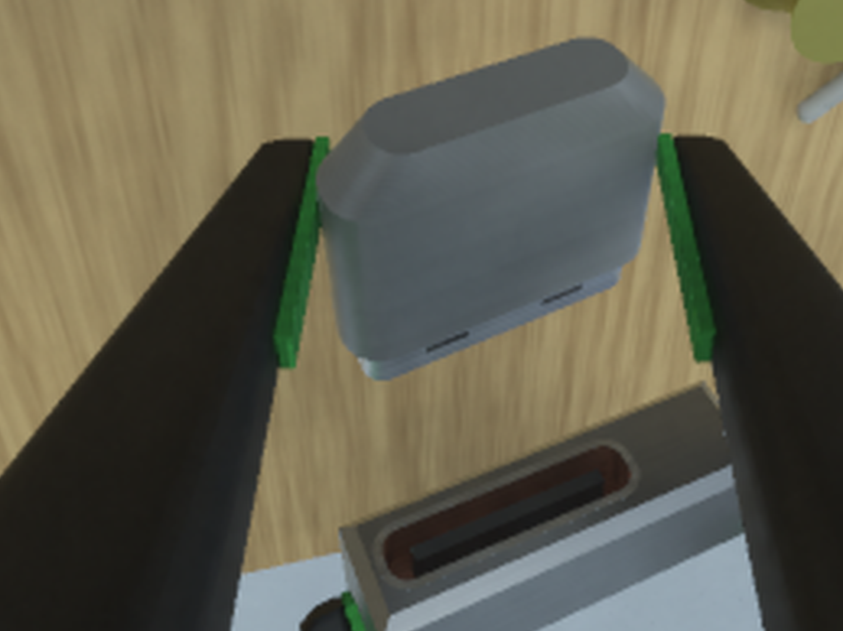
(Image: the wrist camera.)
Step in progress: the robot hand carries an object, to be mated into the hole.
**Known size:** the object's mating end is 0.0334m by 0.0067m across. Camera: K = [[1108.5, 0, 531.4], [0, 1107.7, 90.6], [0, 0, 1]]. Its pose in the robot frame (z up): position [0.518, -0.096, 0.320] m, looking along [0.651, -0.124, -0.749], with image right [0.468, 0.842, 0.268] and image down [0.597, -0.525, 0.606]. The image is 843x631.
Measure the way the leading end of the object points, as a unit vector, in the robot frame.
[0.86, -0.50, -0.09]

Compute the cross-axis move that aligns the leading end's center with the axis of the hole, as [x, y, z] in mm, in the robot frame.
[0.0, 0.4, 8.2]

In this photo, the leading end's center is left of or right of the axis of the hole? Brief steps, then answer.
Leading end at (492, 311), hole at (510, 509)
Gap along the axis ≈ 28.7 mm
Pushed straight in, it lands at (492, 456)
Its miss has a component of 18.1 px left
Scale that way ≈ 7.6 px/mm
Offset = 18.1 / 7.6 = 2.4 mm
So: left

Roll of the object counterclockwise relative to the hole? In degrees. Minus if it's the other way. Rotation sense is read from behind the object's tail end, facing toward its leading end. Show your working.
Across its leading end, its midline runs from (360, 365) to (613, 262)
Matched to the hole, that would run from (358, 361) to (615, 266)
So it's rolled about 2° counterclockwise
So: 2

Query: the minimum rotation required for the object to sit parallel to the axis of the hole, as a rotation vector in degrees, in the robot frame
[-3, -6, -1]

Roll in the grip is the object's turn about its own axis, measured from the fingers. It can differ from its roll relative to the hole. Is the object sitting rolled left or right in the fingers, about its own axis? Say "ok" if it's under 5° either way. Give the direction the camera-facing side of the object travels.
right

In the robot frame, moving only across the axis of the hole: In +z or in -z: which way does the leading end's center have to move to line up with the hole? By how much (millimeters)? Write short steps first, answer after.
Move right ≈ 2.4 mm, along [0.49, 0.83, 0.25]
Move away from the camera ≈ -7.9 mm, along [0.15, 0.20, -0.97]
z: 2.4 × 0.25 + -7.9 × -0.97 = 8.3 mm
So: +z, 8.3 mm

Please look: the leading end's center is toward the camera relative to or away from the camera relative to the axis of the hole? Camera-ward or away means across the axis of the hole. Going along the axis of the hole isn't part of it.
away

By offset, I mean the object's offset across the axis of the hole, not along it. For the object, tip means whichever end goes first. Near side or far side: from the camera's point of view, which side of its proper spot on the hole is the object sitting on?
Far side

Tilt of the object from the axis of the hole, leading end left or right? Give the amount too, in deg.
left, 1°

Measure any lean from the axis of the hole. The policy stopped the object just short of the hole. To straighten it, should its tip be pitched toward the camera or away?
Its tip should be pitched toward the camera.

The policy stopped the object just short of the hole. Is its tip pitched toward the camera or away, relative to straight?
Its tip is pitched away from the camera.

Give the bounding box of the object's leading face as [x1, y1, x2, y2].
[358, 250, 616, 380]

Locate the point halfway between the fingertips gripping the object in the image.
(494, 148)

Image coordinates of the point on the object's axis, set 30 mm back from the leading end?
(498, 136)

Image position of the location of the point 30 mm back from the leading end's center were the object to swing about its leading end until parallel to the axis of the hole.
(492, 113)

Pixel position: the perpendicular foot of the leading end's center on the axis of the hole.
(512, 364)
